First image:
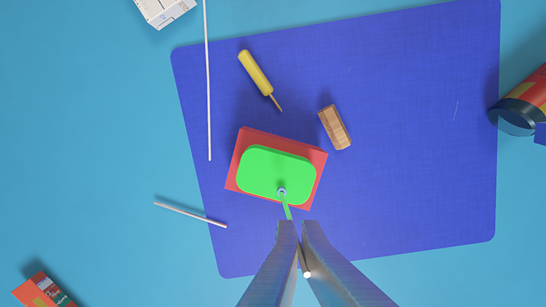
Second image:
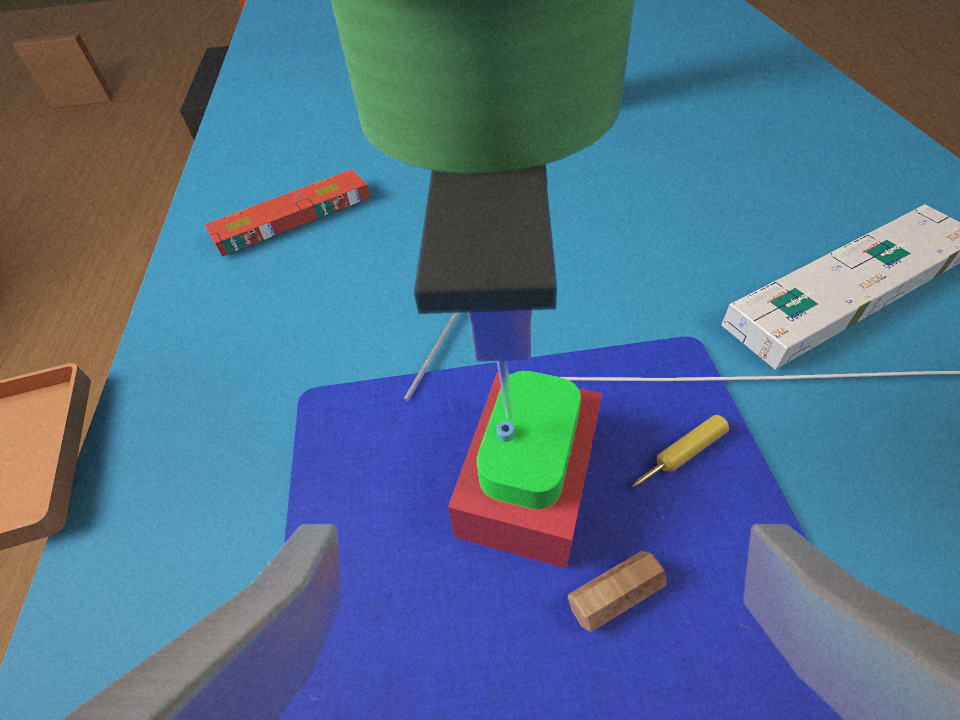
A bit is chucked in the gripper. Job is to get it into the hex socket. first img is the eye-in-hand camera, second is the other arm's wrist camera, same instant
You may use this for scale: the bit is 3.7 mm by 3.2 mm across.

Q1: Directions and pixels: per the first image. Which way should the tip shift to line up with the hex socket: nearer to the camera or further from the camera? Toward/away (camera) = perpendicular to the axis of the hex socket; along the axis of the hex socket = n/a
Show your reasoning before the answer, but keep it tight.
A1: The first image: tip at (281, 193), hex socket at (281, 192)
The second image: tip at (510, 416), hex socket at (505, 427)
Let g be the gap along the axis, d the offset away from the first image's camera, and s the offset to the right in the first image
s ≈ -0.5 mm
In the first image it looks 0.6 mm out along the axis: 0.35 g + 0.94 d = 0.6
In the second image it looks 5.0 mm out along the axis: 0.55 g - 0.08 d - 0.83 s = 5.0
Solving: g = 8.0 mm, d = -2.3 mm
=> further

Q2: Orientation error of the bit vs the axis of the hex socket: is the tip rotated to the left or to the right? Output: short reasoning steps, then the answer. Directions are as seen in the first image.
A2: Tip at (281, 193)
50 mm back along its center line: (293, 231)
If it were straight, that would be at (284, 226)
The difference has a component of 7.8 px to the right
At about 1.82 px/mm, that's 7.8 / 1.82 = 4.3 mm
Its rear end leans asin(4.3 / 50) = 5° that way, so its tip points to the left
=> left

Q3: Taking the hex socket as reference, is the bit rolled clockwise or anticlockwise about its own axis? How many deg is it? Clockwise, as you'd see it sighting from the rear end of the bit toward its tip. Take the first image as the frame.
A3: Unclear from this view: probably between 6° clockwise and 28° anticlockwise. I'd look again from closer, or from another side.

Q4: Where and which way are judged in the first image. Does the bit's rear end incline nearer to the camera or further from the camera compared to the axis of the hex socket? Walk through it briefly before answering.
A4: Tip at (281, 193)
50 mm back along its center line: (293, 231)
If it were straight, that would be at (284, 226)
The difference has a component of 6.5 px further from the camera
At about 1.67 px/mm, that's 6.5 / 1.67 = 3.9 mm
Its rear end leans asin(3.9 / 50) = 4° that way, so its tip points nearer to the camera
=> further

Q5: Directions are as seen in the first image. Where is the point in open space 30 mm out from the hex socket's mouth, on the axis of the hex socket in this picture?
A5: (283, 208)

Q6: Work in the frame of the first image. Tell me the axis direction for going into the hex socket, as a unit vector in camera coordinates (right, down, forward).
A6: [0.00, -0.18, 0.98]

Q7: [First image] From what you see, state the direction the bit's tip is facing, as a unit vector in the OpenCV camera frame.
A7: [-0.10, -0.25, 0.96]

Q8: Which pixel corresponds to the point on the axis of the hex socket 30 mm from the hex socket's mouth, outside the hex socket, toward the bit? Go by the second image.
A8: (504, 387)

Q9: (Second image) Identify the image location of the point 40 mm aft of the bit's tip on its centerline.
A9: (502, 365)

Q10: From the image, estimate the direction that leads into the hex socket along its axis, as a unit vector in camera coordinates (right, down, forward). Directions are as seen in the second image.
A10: [0.05, 0.64, 0.77]

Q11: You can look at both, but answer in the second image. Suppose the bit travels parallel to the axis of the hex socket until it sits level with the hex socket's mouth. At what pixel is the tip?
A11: (510, 426)

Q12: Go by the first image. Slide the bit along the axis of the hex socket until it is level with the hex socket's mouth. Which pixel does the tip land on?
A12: (280, 190)
